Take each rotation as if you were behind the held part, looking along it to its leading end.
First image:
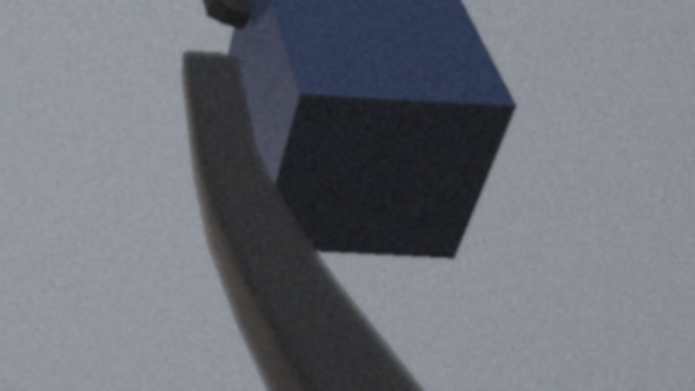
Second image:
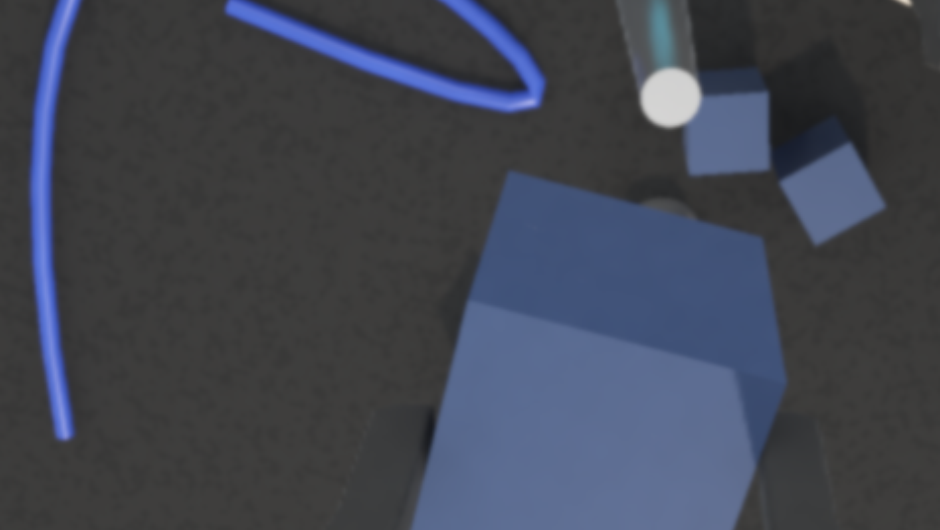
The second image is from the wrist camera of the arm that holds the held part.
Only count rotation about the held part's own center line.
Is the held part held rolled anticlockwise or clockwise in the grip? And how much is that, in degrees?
15° clockwise
